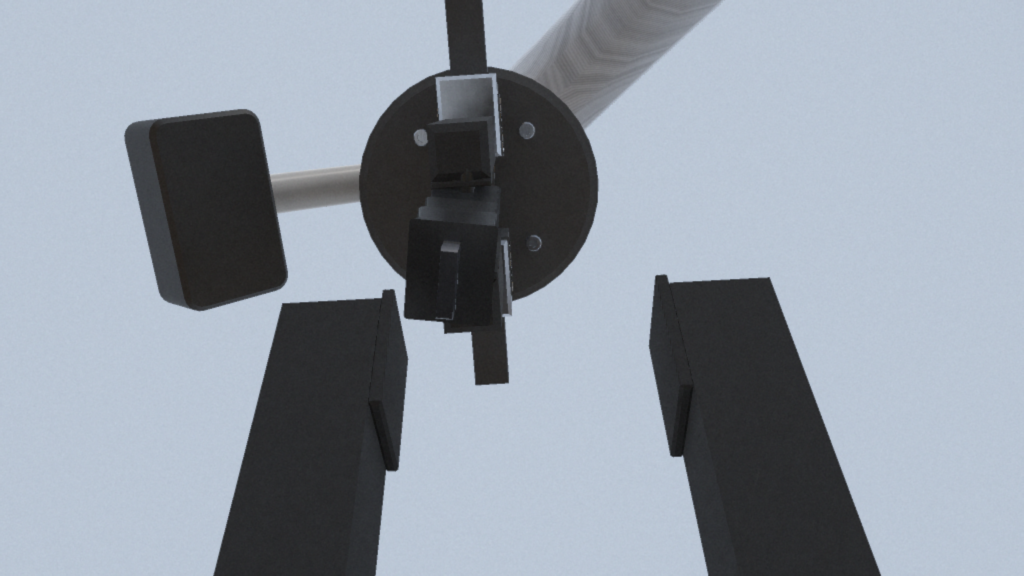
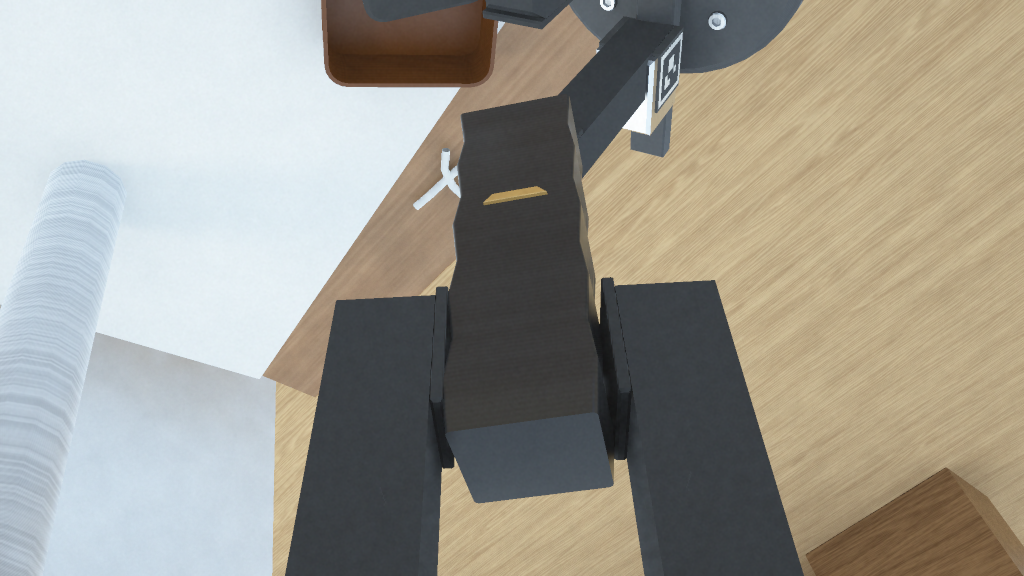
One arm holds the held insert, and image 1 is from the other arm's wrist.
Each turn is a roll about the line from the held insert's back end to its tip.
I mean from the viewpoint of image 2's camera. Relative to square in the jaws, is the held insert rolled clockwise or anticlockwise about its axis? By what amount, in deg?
anticlockwise, 9.1°
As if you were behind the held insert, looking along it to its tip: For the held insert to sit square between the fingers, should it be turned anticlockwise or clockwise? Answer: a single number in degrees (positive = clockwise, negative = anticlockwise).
9.1
